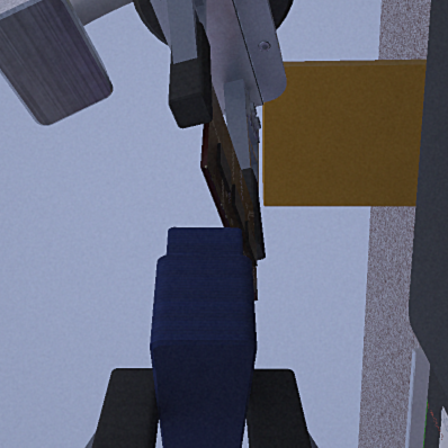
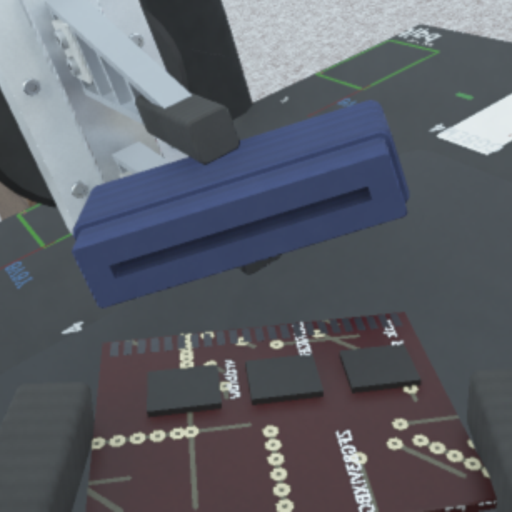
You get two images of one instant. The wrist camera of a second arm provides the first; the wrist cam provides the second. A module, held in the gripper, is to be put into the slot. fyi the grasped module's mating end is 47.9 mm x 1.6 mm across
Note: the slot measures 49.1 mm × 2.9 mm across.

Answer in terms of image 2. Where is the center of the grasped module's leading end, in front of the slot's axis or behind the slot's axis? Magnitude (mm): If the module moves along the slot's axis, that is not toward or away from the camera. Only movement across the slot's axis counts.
5.7 mm behind
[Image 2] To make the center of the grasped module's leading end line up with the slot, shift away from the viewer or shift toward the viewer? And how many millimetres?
5.7 mm toward
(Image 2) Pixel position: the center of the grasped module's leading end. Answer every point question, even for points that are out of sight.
(258, 330)
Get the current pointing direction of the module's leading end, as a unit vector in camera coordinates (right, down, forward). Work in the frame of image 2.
[-0.18, -0.32, 0.93]
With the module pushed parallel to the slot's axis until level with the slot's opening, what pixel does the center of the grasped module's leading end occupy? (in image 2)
(260, 261)
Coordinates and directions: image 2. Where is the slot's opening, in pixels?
(239, 233)
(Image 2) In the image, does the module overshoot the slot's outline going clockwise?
Yes.
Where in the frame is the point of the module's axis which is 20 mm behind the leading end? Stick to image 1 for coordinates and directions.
(231, 190)
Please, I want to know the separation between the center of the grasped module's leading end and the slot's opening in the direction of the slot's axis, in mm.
21.3
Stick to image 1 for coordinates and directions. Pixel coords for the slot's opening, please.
(204, 312)
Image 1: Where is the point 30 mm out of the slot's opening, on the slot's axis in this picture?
(205, 210)
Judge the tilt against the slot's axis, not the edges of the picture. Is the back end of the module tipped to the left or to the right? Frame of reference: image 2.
right
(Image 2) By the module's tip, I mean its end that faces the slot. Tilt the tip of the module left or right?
Right
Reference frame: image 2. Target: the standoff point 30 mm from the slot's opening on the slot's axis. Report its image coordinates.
(231, 331)
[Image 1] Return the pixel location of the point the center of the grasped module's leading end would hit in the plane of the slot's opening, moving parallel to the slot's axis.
(234, 316)
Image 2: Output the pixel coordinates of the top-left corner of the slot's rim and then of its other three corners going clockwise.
(108, 265), (368, 186), (372, 199), (114, 278)
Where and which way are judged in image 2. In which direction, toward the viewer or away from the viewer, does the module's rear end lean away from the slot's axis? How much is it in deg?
1.5° toward
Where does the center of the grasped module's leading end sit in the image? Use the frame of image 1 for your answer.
(232, 240)
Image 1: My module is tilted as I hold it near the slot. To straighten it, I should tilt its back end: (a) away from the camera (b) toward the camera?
b
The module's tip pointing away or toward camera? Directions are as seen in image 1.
toward
